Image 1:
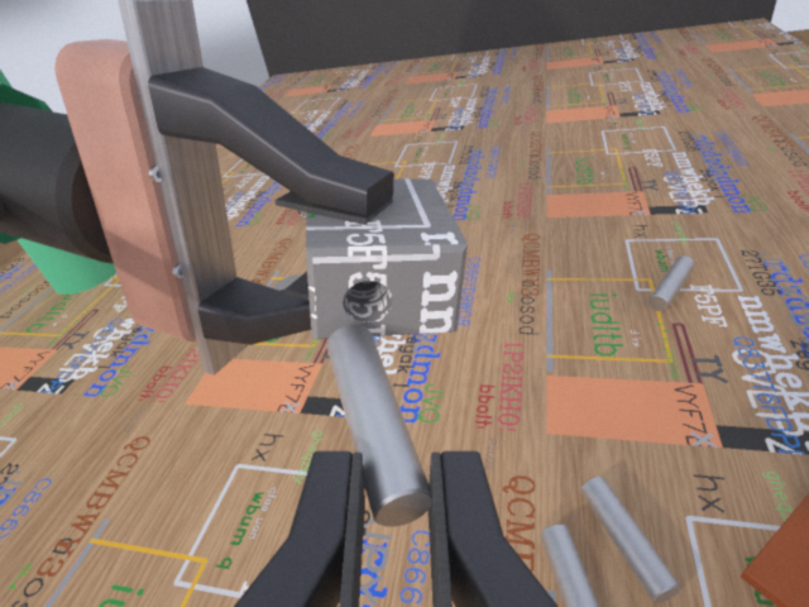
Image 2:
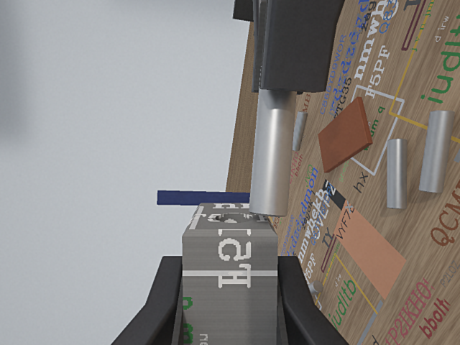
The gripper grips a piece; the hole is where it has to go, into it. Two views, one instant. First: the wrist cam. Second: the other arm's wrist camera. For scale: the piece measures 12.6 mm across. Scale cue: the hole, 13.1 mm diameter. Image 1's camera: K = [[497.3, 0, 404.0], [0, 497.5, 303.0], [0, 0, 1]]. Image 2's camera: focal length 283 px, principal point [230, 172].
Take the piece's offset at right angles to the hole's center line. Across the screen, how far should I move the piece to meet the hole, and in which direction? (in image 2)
11.3 mm to the left
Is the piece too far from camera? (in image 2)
No
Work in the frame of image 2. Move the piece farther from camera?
Yes
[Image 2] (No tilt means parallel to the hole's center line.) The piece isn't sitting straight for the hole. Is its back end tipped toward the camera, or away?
Away
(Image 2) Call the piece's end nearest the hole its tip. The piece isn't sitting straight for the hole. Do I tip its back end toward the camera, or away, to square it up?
Toward
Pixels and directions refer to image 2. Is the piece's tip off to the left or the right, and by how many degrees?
The left, 4°
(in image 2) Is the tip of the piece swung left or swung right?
It's swung left.
